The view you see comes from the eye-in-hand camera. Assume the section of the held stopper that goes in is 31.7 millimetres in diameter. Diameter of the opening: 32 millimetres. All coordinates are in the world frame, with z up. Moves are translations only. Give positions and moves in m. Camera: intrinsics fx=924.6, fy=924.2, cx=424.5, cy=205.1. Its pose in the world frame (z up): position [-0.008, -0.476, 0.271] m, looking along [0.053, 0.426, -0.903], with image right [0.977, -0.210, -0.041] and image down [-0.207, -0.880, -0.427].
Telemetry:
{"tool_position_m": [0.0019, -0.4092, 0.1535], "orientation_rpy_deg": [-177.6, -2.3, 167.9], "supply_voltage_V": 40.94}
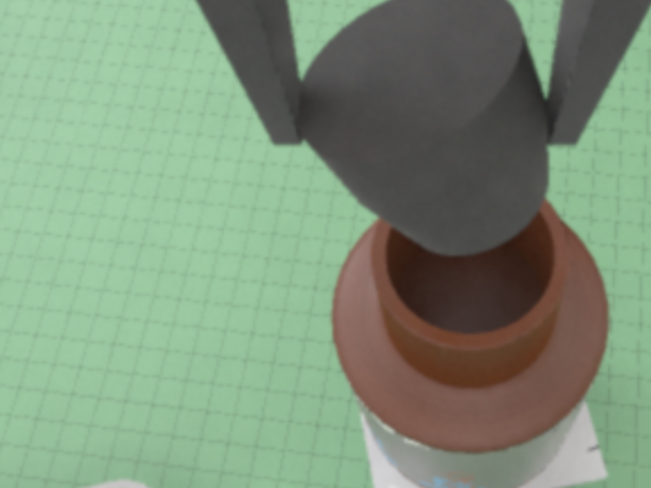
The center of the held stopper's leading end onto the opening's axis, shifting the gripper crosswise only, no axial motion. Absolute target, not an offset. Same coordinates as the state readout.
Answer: [0.0018, -0.4064, 0.1535]

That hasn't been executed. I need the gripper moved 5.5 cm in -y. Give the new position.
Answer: [0.0019, -0.4642, 0.1535]
